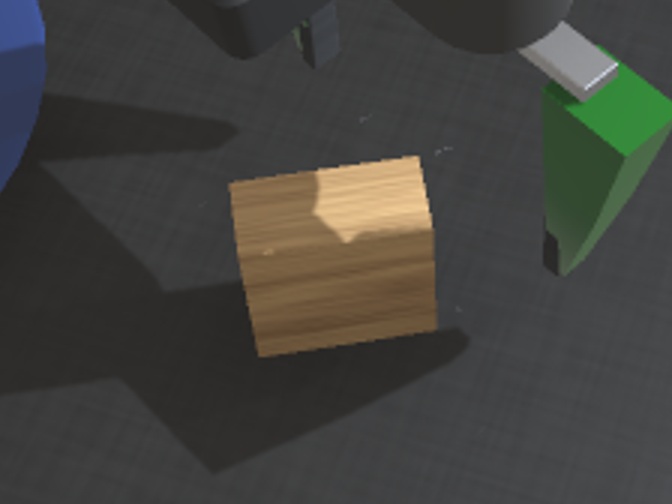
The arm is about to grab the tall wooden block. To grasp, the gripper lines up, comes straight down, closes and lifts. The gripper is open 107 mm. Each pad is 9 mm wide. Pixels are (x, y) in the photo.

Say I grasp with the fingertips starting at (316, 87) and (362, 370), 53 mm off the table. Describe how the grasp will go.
It's held firmly, and lifts cleanly.
